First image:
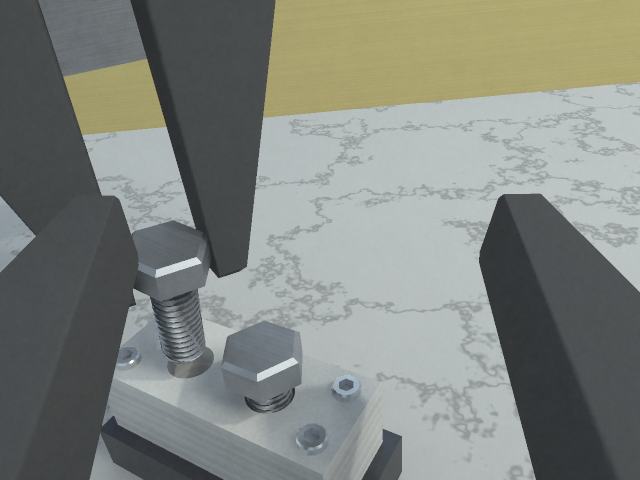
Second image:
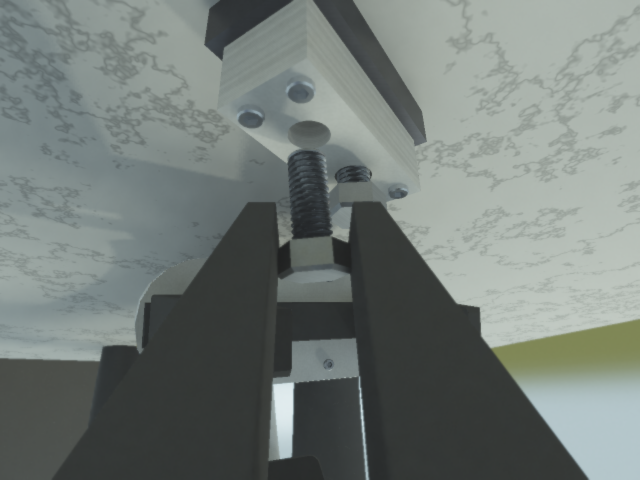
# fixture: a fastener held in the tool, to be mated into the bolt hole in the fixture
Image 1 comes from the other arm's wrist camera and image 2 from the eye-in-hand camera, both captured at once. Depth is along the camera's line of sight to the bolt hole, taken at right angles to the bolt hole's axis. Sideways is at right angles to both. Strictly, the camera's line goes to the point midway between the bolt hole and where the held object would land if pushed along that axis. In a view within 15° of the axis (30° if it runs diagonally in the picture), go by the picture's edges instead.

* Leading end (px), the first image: (184, 348)
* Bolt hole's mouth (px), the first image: (190, 361)
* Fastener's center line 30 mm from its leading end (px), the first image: (165, 245)
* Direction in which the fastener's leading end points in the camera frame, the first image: [-0.03, 0.79, 0.62]
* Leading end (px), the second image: (306, 157)
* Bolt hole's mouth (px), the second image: (309, 135)
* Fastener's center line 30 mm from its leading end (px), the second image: (315, 274)
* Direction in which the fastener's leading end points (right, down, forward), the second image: [-0.08, -0.95, 0.29]
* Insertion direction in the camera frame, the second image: [-0.02, -0.91, 0.41]
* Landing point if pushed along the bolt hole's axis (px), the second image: (306, 139)
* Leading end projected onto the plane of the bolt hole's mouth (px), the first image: (189, 366)
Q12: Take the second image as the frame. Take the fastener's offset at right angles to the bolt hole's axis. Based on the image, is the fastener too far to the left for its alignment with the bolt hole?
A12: Yes
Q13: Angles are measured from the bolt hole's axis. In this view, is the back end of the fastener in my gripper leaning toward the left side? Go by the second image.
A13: No
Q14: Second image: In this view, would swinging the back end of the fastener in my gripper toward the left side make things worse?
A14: No
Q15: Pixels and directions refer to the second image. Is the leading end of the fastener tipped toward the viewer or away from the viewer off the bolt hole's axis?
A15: Toward
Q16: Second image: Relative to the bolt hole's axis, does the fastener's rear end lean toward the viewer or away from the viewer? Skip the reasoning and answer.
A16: Away
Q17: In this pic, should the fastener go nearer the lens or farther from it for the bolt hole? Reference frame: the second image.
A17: Nearer
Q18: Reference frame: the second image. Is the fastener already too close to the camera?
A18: No
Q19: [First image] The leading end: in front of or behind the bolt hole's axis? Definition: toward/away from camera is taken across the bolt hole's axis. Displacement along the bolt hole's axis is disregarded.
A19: In front
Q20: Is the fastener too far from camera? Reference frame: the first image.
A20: No
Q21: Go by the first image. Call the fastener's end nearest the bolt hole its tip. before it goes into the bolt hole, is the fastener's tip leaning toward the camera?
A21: no
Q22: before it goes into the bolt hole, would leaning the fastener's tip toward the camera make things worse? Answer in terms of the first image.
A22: no
